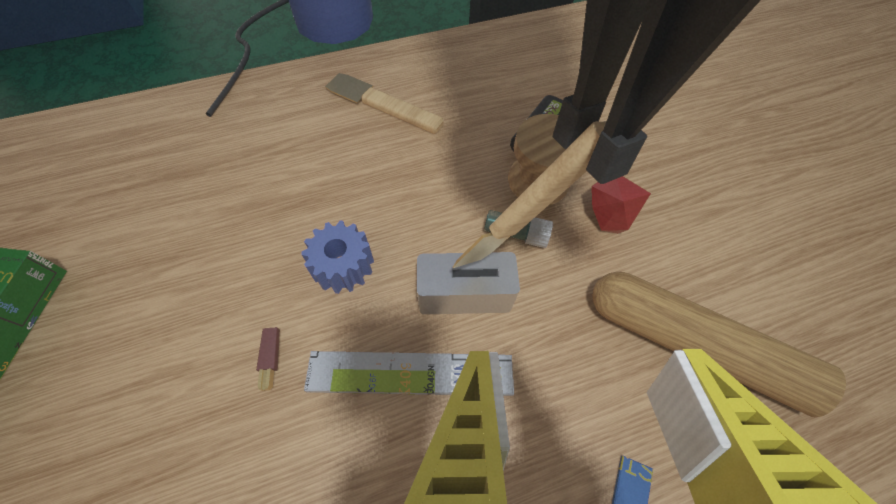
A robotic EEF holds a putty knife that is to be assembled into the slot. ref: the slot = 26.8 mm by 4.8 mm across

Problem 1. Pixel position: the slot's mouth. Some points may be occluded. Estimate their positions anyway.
x=475, y=272
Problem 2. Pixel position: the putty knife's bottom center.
x=467, y=263
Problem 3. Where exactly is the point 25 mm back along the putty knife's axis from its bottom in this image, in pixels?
x=490, y=241
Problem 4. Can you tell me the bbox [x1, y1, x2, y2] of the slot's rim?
[452, 268, 498, 276]
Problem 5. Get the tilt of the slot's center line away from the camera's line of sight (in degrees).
26
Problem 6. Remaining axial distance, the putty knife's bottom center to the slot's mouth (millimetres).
14.9 mm
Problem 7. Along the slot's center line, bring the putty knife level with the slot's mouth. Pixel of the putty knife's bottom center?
x=465, y=274
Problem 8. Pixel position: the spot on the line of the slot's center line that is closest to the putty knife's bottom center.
x=477, y=260
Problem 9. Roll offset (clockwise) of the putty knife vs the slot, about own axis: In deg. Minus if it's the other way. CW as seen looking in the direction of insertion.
-26
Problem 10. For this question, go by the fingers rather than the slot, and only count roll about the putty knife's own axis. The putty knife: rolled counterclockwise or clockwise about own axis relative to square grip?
counterclockwise
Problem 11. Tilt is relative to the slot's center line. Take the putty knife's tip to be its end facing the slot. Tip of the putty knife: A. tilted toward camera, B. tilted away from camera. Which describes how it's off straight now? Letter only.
A
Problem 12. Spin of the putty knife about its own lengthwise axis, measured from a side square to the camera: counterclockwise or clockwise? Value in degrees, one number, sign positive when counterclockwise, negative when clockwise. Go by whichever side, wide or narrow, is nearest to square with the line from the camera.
-21
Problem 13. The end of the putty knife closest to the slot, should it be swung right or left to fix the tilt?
It should be swung right.
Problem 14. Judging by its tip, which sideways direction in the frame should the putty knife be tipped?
Right
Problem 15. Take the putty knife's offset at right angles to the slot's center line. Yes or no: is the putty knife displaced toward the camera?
Yes
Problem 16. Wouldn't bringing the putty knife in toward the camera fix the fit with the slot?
No
